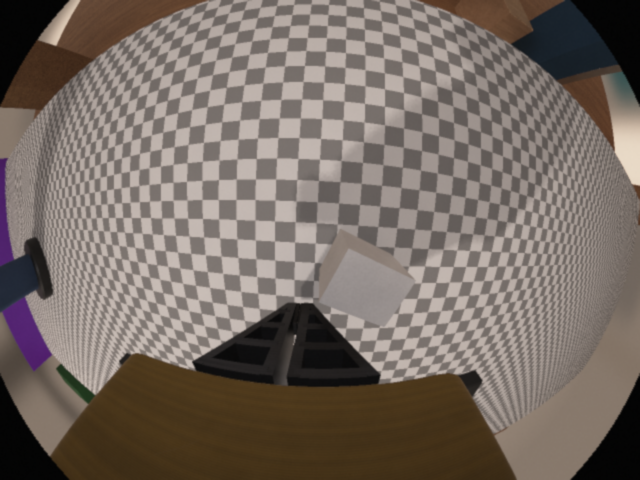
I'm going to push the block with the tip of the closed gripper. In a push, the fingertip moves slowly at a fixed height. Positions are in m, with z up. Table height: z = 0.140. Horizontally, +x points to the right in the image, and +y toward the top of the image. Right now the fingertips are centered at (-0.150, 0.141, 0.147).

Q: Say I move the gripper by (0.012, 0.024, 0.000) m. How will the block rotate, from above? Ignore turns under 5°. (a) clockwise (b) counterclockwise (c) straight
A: a

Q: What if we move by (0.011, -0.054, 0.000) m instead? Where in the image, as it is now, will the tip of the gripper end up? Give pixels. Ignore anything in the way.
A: (322, 377)

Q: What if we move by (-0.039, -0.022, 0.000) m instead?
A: (234, 335)
